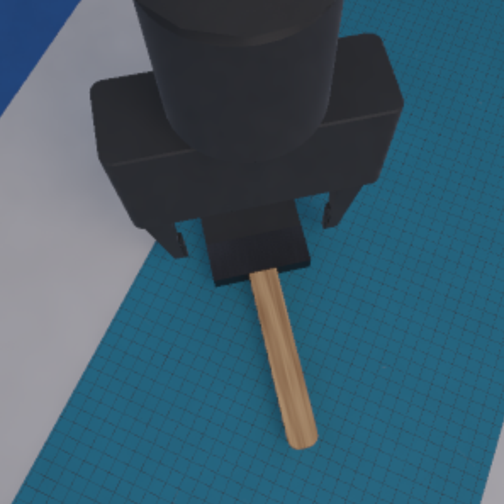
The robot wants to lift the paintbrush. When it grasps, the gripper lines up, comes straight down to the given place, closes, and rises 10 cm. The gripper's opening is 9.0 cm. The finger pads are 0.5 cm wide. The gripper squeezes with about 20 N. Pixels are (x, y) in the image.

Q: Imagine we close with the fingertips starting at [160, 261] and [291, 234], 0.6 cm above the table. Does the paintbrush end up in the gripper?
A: No
